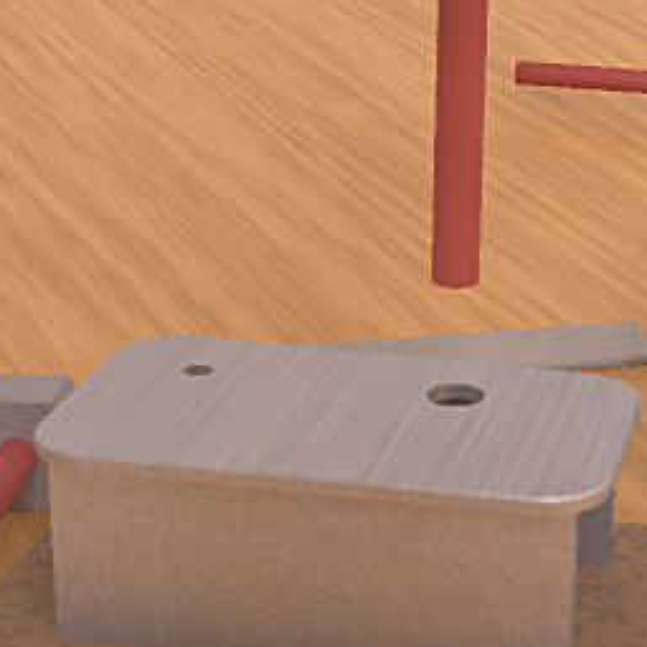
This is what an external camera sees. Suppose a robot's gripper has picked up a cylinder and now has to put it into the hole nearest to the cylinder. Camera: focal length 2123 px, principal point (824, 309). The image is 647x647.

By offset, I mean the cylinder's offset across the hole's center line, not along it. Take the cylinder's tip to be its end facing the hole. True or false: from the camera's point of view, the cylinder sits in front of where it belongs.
False
